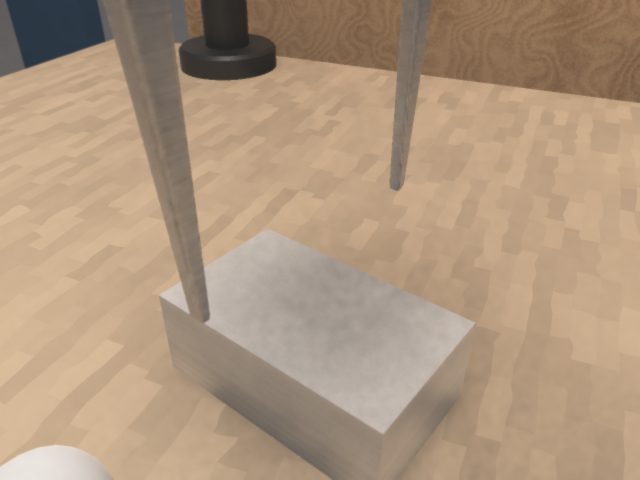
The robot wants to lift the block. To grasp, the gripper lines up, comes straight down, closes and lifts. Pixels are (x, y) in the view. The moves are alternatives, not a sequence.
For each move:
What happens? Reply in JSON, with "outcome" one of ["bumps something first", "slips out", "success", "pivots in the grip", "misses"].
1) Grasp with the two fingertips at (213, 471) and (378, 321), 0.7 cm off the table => {"outcome": "success"}
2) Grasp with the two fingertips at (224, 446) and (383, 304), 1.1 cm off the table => {"outcome": "success"}
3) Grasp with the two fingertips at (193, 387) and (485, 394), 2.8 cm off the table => {"outcome": "slips out"}
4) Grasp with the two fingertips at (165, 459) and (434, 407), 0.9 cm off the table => {"outcome": "bumps something first"}
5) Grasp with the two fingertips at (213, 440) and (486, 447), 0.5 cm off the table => {"outcome": "slips out"}
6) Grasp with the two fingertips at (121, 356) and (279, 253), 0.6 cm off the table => {"outcome": "misses"}
